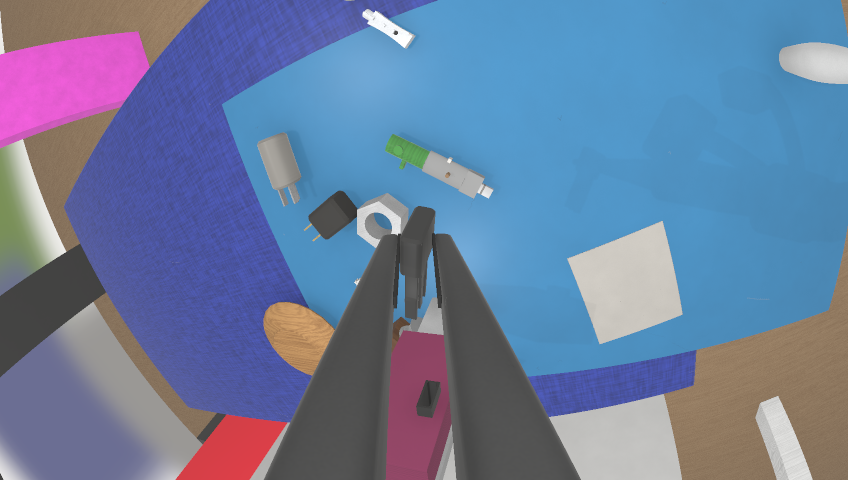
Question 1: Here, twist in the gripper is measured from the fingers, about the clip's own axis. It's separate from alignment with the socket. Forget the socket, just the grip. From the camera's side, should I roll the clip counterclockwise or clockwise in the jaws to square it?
counterclockwise

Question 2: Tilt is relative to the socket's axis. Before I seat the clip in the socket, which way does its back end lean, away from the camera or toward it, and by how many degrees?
Toward the camera, by 16 degrees.

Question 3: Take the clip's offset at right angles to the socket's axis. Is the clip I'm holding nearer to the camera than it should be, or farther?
It's nearer than it should be.

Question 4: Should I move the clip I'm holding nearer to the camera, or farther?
I should move it farther.

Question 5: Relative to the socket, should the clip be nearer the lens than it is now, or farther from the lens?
Farther

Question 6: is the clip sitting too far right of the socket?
no

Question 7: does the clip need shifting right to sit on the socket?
yes

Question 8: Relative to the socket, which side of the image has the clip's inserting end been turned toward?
Left

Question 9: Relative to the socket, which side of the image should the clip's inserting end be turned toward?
Right

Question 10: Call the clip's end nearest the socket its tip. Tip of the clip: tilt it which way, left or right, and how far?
5° to the right
